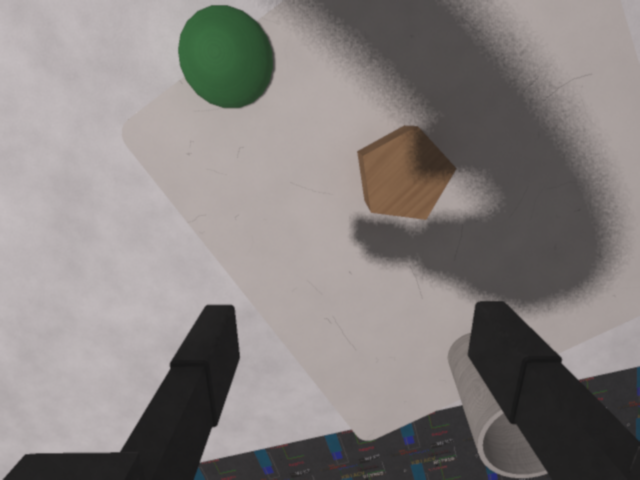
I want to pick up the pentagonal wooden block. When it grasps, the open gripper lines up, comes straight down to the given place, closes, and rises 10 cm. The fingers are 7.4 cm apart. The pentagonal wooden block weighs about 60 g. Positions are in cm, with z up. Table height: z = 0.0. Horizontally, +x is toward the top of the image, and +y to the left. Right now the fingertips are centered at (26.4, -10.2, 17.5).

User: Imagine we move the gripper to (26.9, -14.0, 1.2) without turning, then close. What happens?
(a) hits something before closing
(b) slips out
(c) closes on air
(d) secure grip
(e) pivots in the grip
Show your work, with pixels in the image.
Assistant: Open fingertips: (335, 202) and (432, 201)
Their height above the table: 1.2 cm
Way in: clear.
The fingers overlap it by 2.6 cm from their tips.
Width at the pads: 4.7 cm
Once gripped, the pads press on it about 20° from head-on.
Weight: about 60 g
Center of mass: (400, 173), 2.3 cm horizontally from the middle of where it's gripped
The pads can hold that.
Answer: d

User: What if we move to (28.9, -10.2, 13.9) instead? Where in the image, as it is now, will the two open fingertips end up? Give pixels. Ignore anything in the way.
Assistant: (253, 227) and (441, 224)
